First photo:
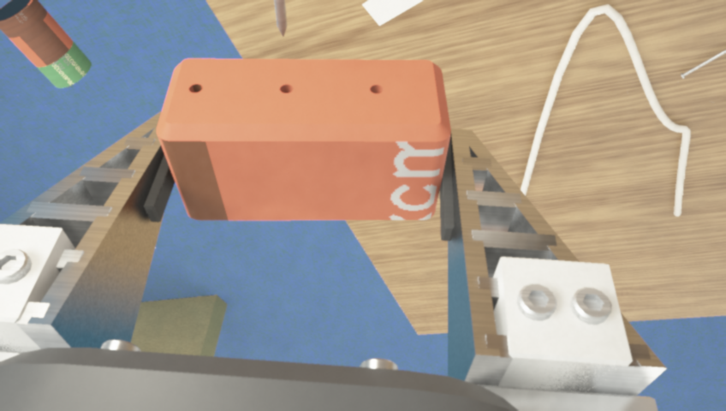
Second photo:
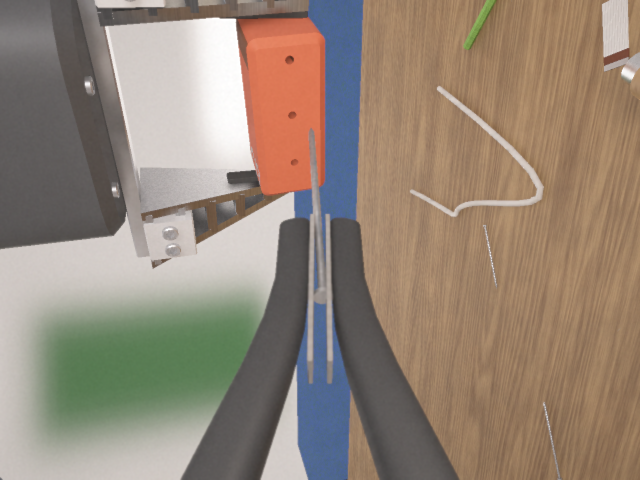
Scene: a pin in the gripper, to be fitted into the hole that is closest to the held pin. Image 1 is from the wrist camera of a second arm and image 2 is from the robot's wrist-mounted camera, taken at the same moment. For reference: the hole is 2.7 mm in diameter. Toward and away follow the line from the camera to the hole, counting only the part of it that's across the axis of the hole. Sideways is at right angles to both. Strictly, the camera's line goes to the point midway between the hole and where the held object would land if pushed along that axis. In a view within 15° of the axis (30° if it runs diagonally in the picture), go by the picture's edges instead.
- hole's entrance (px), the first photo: [286, 88]
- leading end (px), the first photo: [283, 36]
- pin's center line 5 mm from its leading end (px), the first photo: [281, 16]
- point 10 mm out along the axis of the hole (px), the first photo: [281, 46]
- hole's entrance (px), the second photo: [292, 115]
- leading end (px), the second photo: [311, 127]
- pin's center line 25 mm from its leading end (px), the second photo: [314, 177]
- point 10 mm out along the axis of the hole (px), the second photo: [299, 130]
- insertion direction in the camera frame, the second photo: [-0.26, -0.65, 0.72]
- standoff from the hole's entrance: 9.5 mm
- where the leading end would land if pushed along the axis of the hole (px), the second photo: [303, 113]
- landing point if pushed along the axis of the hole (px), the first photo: [287, 76]
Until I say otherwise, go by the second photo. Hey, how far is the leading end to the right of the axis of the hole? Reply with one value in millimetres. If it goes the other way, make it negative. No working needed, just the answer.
3.5
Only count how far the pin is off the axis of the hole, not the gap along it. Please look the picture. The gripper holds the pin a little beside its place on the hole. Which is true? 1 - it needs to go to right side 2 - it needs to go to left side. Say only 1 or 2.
2
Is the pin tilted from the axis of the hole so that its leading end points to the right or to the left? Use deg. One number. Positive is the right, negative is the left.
12
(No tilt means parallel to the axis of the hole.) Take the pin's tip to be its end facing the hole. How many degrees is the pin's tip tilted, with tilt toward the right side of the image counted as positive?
12°
